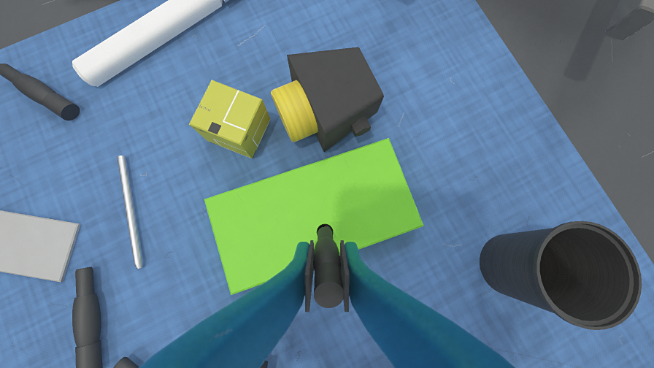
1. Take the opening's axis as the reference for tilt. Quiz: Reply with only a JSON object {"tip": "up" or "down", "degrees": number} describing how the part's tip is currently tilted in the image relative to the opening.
{"tip": "up", "degrees": 26}

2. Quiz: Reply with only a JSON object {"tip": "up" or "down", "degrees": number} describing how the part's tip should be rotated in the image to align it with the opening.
{"tip": "down", "degrees": 26}

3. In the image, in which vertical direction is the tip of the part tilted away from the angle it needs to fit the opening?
Up
